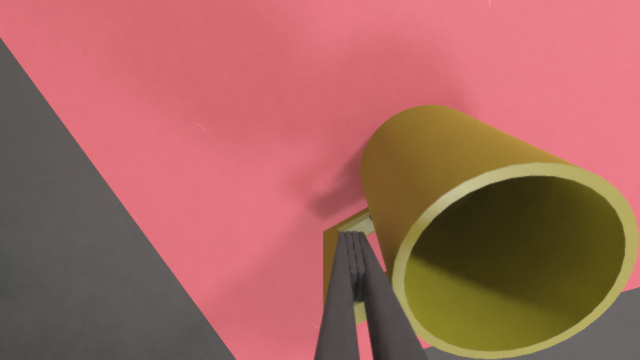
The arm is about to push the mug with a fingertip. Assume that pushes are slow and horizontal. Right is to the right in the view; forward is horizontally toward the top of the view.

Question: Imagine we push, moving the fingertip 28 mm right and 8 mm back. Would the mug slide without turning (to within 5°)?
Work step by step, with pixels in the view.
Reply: The push goes from [350, 244] to [426, 263].
In the view, it goes mostly right.
The center of mass is at [435, 206]. Projected to the push's height, it's at [463, 245].
The push's line passes below the center of mass.
Pushing right, below the center of mass, turns it counterclockwise.
Answer: No.
